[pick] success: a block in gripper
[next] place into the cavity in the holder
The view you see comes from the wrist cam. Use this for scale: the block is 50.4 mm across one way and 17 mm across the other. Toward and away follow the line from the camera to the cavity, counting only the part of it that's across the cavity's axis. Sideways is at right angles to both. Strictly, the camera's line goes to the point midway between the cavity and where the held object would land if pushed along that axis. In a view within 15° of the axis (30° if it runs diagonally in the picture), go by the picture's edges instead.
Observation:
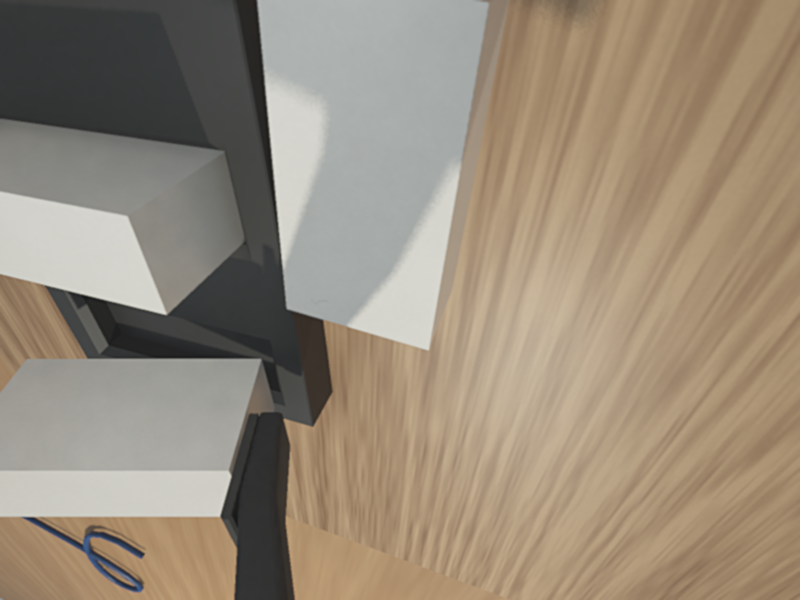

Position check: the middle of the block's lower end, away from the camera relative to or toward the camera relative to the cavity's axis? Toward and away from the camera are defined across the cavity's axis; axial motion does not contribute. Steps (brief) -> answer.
Leading end at [157, 384], cavity at [174, 348]
Gap along the axis ≈ 9.1 mm
Pushed straight in, it lands at [182, 356]
Its miss has a component of 1.9 px away from the camera
Scale that way ≈ 2.14 px/mm
Offset = 1.9 / 2.14 = 0.9 mm
So: away

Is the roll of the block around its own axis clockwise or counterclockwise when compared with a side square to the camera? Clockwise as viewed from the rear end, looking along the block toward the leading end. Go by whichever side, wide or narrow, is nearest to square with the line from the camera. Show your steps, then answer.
Across its leading end, its midline runs from [46, 384] to [268, 384]
Square to the camera, that would run from [34, 341] to [261, 420]
So it's rolled about 33° counterclockwise
So: counterclockwise

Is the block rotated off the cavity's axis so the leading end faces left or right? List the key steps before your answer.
Leading end at [157, 384]
20 mm back along its center line: [118, 464]
If it were straight, that would be at [88, 458]
The difference has a component of 25.7 px right
At about 5.29 px/mm, that's 25.7 / 5.29 = 4.9 mm
Its rear end leans asin(4.9 / 20) = 14° that way, so its leading end points left
So: left

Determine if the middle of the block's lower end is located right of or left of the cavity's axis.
right

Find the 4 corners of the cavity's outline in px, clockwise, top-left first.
[73, 297], [263, 345], [276, 398], [102, 350]

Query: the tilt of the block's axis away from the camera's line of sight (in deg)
55°

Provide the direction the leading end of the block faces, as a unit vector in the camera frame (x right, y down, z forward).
[0.00, -0.65, 0.76]

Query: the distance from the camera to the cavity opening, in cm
12.8 cm
